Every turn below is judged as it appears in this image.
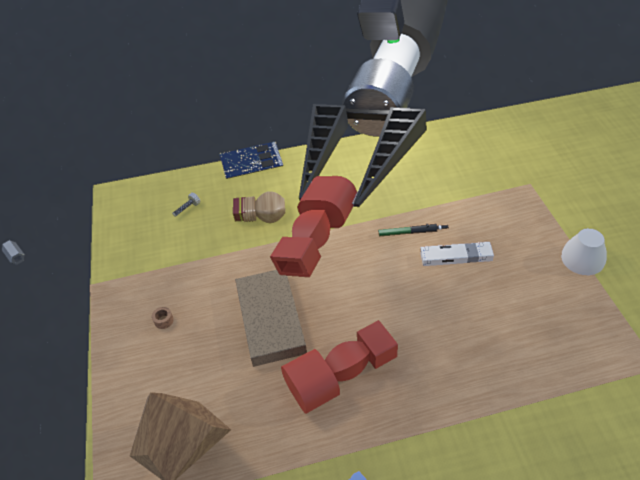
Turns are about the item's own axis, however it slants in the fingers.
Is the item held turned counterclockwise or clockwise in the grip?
Counterclockwise
